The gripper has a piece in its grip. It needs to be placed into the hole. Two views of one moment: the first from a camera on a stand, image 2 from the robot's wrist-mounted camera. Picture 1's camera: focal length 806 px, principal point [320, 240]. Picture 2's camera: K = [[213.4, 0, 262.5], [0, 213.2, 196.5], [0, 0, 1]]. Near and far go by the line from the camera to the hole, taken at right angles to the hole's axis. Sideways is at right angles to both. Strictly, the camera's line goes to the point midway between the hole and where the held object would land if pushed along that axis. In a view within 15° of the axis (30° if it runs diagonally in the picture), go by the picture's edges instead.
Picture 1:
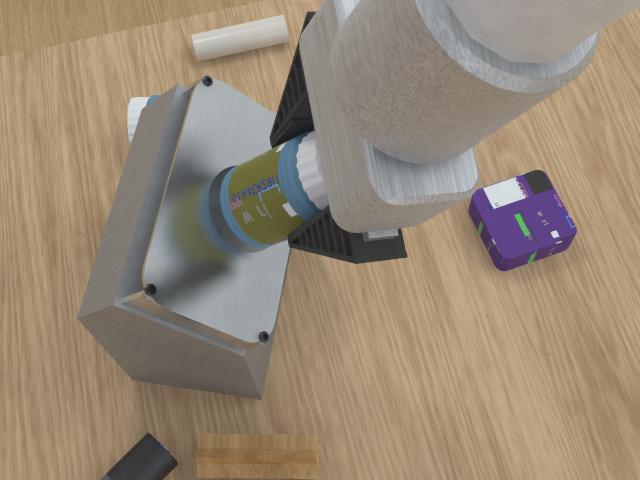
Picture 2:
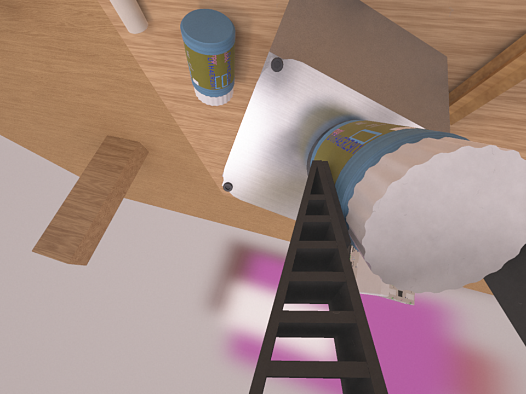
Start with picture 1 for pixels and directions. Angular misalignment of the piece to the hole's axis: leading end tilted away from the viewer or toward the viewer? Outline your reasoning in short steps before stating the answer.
If it were straight, the piece would be seen about 40° from end-on
It's seen about 45° from end-on
Its back end leans 45 - 40 = 5° away from the viewer, so its leading end points toward the viewer
So: Toward
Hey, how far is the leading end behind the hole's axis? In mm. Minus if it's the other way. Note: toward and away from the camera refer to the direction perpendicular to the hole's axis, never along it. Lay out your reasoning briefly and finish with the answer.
Picture 1: leading end at [251, 207], hole at [246, 208]
Picture 2: leading end at [350, 162], hole at [348, 163]
Let g be the gap along the axis, d the offset away from picture 1's camera, and s the offset downward in picture 1
s ≈ 0.5 mm
In picture 1 it looks 2.7 mm out along the axis: 0.63 g + 0.77 d = 2.7
In picture 2 it looks 0.7 mm out along the axis: 0.49 g - 0.75 d + 0.44 s = 0.7
Solving: g = 2.8 mm, d = 1.2 mm
So: 1.2
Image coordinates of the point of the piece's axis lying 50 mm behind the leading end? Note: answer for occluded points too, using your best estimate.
[320, 177]
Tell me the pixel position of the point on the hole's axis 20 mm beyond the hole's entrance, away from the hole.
[269, 198]
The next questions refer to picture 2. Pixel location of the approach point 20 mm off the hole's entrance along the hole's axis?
[363, 177]
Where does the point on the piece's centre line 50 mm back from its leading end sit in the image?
[406, 201]
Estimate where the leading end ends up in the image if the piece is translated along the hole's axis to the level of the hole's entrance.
[348, 161]
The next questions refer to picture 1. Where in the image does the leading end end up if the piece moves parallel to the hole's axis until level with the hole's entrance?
[248, 208]
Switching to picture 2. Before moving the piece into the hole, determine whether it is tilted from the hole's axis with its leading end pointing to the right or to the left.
Right
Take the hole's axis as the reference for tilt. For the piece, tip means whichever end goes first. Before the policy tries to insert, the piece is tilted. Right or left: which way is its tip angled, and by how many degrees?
Right, 2 degrees
